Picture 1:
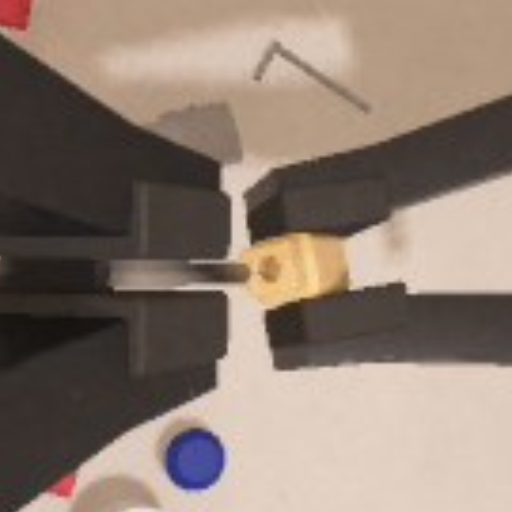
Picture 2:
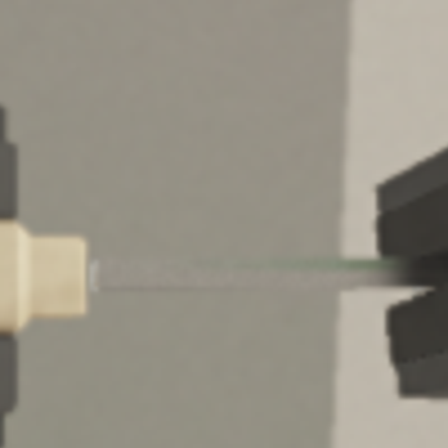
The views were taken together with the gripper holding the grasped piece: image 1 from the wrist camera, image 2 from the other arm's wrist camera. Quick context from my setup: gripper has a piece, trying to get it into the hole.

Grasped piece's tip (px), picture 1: [241, 273]
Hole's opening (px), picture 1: [267, 269]
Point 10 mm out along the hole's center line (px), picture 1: [240, 269]
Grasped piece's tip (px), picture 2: [92, 275]
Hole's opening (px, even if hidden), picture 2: [75, 276]
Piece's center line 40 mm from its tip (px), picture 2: [437, 273]
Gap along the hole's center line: 2.7 mm
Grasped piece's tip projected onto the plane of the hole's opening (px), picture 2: [67, 275]
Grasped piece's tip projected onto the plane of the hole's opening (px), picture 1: [248, 273]
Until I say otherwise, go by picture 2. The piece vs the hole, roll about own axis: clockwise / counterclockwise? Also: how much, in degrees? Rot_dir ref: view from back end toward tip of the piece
Unclear from this view: somewhere between 31° clockwise and 9° counterclockwise. I'd look again from closer, or from another side.
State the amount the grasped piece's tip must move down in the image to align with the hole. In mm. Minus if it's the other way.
0.1
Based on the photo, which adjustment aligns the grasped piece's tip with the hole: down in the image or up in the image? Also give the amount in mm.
Down, 0.1 mm
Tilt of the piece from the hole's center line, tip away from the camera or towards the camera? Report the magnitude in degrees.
Away, 3°
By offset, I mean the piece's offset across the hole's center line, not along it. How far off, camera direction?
3.3 mm too far from the camera.
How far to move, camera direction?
3.3 mm toward the camera.
